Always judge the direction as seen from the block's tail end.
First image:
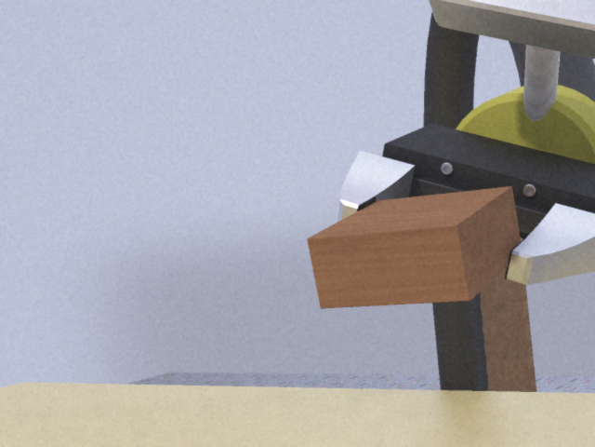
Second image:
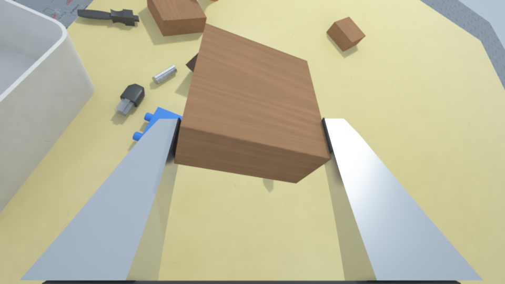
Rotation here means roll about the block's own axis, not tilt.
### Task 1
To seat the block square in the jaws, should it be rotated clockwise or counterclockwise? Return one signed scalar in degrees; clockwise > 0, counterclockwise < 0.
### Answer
-21
